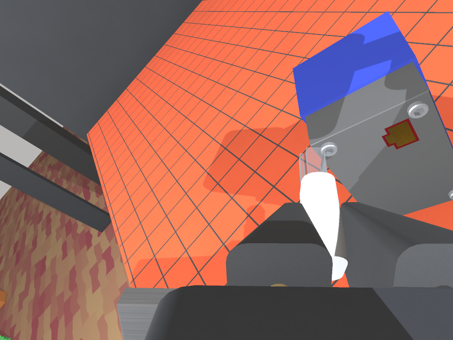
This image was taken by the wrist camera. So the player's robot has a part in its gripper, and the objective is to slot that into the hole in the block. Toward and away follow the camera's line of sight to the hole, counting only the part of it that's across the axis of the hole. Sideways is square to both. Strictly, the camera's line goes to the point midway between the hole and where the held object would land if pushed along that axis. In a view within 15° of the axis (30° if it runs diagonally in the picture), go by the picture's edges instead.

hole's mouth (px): [402, 134]
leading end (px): [313, 157]
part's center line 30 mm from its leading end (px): [320, 221]
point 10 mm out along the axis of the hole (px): [410, 153]
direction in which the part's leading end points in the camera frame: [0.09, -0.75, 0.66]
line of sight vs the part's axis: 47°
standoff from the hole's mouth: 5.8 mm
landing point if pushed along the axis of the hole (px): [311, 146]
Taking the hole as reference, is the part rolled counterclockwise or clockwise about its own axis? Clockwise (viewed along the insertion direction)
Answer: clockwise
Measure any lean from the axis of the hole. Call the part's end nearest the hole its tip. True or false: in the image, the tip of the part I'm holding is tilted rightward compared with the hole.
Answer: True
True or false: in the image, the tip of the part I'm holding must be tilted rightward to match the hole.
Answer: False
